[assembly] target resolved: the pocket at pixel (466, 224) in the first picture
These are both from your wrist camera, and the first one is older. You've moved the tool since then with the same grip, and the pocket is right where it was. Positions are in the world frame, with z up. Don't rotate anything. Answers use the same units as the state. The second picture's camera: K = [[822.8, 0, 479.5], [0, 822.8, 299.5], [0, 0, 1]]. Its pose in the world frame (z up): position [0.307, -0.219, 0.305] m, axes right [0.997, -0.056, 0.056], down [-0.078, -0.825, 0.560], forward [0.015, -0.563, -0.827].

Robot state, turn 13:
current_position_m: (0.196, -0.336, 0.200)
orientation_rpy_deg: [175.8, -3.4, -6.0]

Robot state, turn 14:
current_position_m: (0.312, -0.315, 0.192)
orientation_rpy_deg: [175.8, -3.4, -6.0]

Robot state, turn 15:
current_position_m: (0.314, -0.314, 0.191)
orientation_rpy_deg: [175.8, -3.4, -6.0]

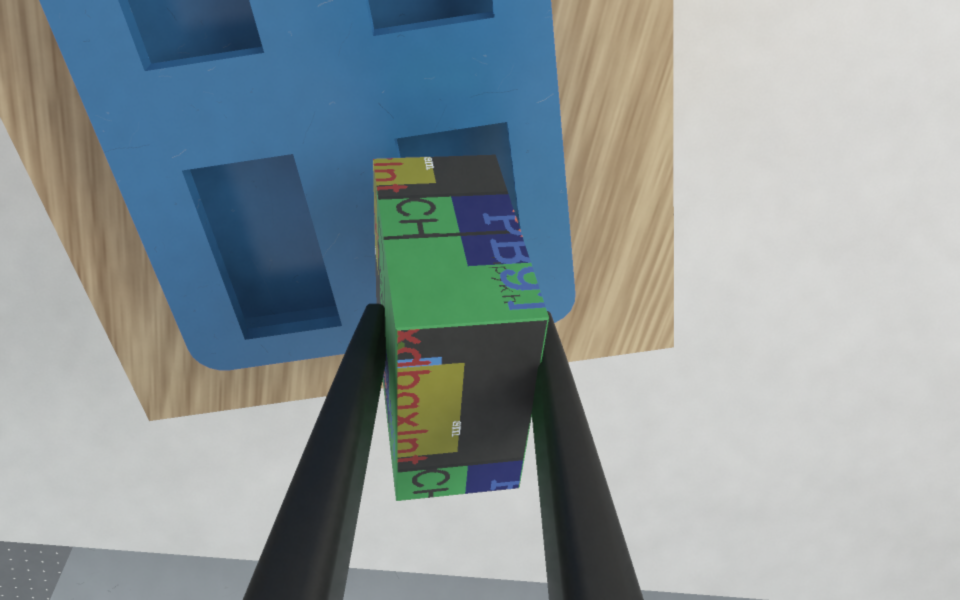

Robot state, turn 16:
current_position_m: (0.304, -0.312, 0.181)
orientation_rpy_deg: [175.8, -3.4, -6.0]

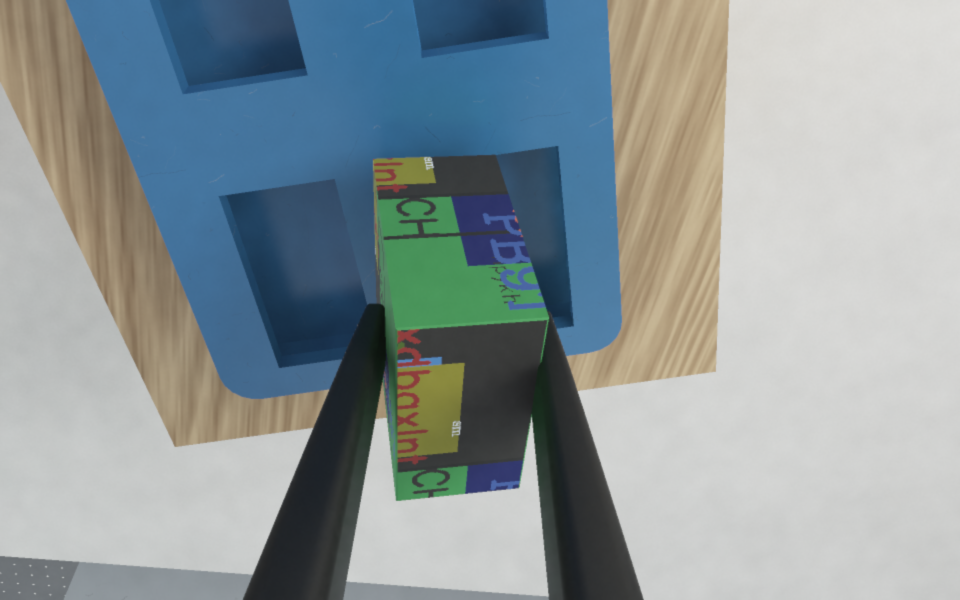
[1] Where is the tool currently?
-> (0.304, -0.312, 0.181)
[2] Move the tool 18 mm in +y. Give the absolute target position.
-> (0.304, -0.294, 0.181)
